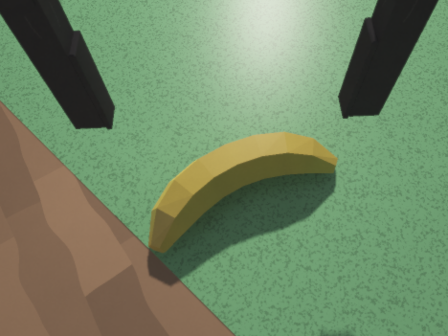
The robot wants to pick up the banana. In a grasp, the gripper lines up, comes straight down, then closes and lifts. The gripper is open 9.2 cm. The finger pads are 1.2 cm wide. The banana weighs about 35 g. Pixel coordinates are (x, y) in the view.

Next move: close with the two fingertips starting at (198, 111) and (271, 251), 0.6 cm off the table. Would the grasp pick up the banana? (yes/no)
yes
